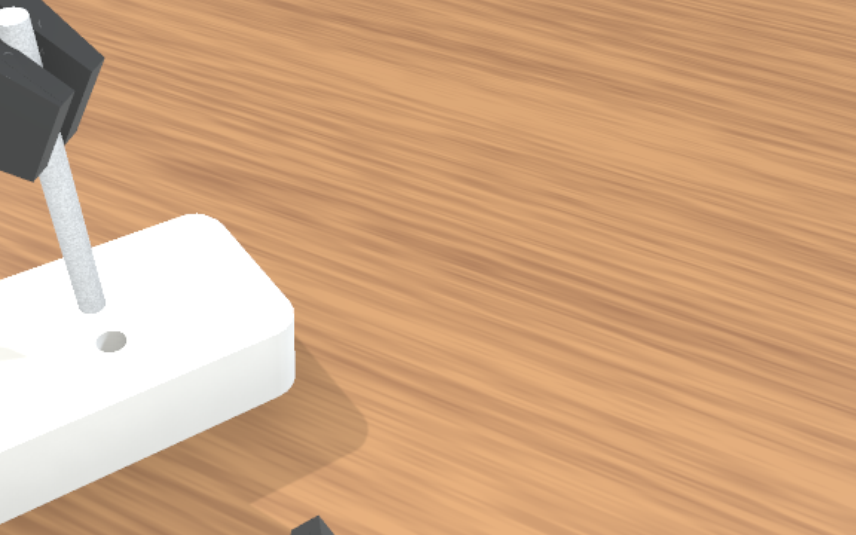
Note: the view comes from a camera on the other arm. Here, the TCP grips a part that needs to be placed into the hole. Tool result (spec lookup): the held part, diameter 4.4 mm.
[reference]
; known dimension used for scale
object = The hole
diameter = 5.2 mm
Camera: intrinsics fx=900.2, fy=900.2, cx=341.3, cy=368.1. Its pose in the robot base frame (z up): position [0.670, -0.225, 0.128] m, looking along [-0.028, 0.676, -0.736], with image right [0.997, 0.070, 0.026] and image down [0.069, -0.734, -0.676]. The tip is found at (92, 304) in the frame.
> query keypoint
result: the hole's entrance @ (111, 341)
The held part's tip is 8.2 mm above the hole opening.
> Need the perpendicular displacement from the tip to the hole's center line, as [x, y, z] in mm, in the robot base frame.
[1.9, -0.3, 0.0]
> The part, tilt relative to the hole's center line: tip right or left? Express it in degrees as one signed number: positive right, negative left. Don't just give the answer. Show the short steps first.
Tip at (92, 304)
30 mm back along its center line: (48, 151)
If it were straight, that would be at (53, 146)
The difference has a component of 6.0 px left
At about 7.53 px/mm, that's 6.0 / 7.53 = 0.8 mm
Its back end leans asin(0.8 / 30) = 2° that way, so its tip points right
Final answer: 2
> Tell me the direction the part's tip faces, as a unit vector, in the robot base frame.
[0.01, 0.04, -1.00]
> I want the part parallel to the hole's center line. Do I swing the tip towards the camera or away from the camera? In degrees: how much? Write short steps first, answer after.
Tip at (92, 304)
30 mm back along its center line: (48, 151)
If it were straight, that would be at (53, 146)
The difference has a component of 4.4 px towards the camera
At about 4.08 px/mm, that's 4.4 / 4.08 = 1.1 mm
Its back end leans asin(1.1 / 30) = 2° that way, so its tip points away from the camera
Final answer: towards, 2°
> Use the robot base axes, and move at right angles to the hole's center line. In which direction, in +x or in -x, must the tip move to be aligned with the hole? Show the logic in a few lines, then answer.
Move right ≈ 1.6 mm, along [0.92, 0.39, 0.00]
Move away from the camera ≈ -1.0 mm, along [-0.39, 0.92, 0.00]
x: 1.6 × 0.92 + -1.0 × -0.39 = 1.9 mm
Final answer: +x
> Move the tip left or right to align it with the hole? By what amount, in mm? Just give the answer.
right, 1.6 mm
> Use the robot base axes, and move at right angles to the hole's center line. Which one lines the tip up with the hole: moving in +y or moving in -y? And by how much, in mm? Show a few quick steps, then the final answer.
Move right ≈ 1.6 mm, along [0.92, 0.39, 0.00]
Move away from the camera ≈ -1.0 mm, along [-0.39, 0.92, 0.00]
y: 1.6 × 0.39 + -1.0 × 0.92 = -0.3 mm
Final answer: -y, 0.3 mm
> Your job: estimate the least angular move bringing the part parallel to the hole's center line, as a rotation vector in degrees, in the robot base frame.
[-3, 1, 0]
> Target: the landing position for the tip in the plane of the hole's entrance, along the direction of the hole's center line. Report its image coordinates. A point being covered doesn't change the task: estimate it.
(100, 339)
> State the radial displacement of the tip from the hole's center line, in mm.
1.9 mm
